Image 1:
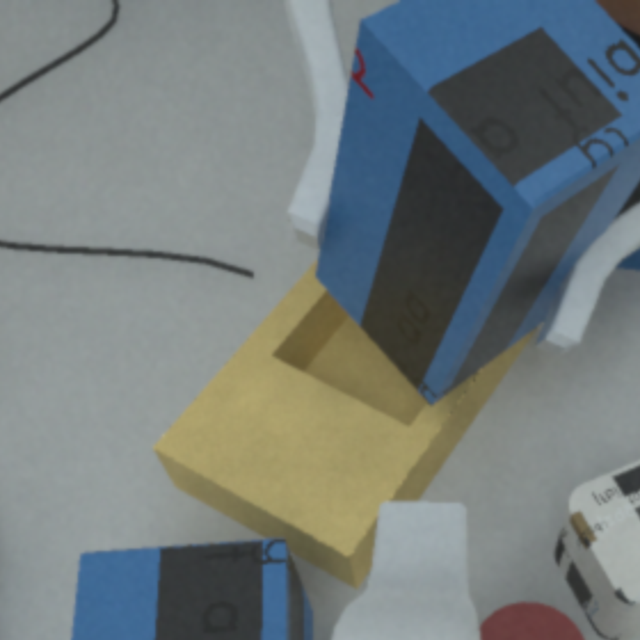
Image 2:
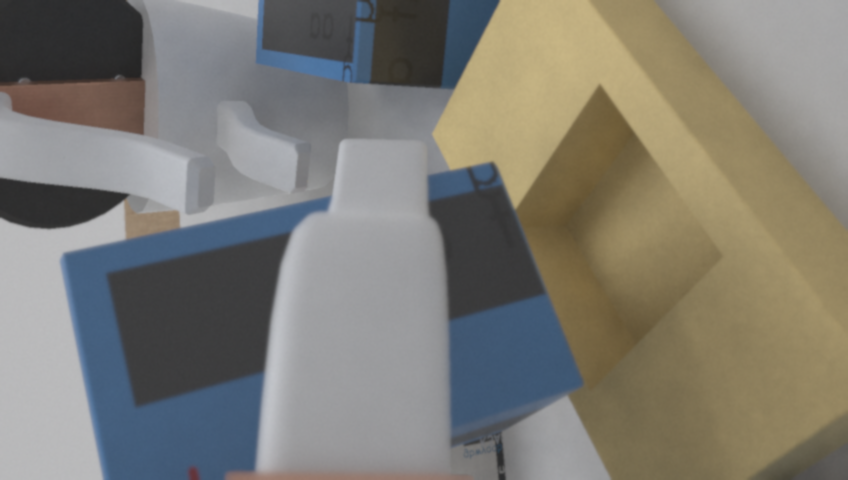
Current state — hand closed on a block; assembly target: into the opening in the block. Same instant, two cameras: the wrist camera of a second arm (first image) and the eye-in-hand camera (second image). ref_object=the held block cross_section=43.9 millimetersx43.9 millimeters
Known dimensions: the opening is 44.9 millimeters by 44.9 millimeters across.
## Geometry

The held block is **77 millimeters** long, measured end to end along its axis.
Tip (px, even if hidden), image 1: [434, 300]
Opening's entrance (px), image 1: [383, 333]
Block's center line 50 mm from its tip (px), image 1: [490, 165]
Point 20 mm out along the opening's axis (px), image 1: [378, 283]
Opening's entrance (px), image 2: [594, 240]
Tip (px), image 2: [502, 305]
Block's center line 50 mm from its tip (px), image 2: [258, 373]
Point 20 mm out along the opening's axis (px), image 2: [516, 244]
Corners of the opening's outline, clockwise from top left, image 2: [599, 83], [723, 256], [590, 391], [502, 228]
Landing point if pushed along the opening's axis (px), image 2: [570, 298]
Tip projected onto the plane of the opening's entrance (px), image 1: [435, 344]
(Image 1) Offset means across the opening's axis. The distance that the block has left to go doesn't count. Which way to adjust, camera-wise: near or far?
Far.
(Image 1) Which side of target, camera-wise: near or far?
Near.
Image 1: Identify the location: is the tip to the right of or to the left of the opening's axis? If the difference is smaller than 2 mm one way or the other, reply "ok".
Right
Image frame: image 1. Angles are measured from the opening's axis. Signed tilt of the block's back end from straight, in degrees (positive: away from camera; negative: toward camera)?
-8.5°
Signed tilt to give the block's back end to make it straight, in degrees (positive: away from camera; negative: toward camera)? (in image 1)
+8.5°
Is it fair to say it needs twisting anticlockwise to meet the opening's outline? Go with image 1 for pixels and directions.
Yes
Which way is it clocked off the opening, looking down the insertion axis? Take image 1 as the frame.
Clockwise
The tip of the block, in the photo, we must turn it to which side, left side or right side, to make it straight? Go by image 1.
right
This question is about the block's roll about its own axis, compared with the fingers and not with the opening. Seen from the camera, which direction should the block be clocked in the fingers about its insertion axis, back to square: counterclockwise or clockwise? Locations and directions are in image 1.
counterclockwise
